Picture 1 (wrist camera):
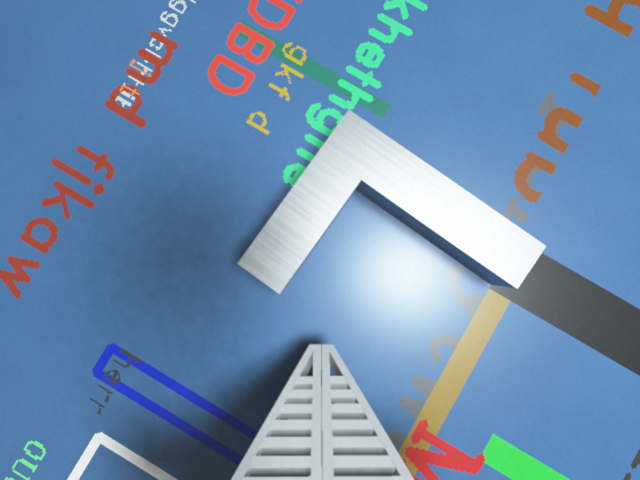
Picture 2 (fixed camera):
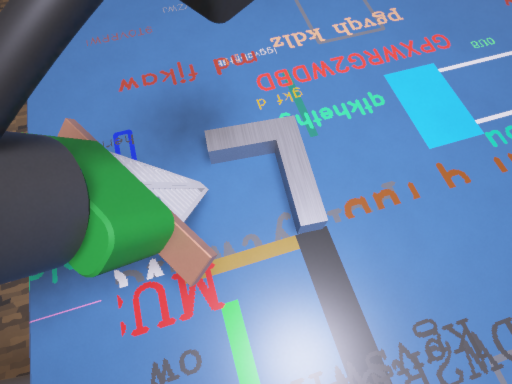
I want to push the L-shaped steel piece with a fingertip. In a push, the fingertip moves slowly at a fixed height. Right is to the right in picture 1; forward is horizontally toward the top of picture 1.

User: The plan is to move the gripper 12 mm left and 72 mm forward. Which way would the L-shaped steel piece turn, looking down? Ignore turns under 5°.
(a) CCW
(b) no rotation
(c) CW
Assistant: c

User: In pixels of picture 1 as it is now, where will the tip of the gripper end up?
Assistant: (289, 157)

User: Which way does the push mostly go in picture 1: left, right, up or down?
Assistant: up

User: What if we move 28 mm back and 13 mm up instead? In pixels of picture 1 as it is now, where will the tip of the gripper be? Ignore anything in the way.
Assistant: (321, 448)

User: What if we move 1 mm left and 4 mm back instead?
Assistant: (319, 359)
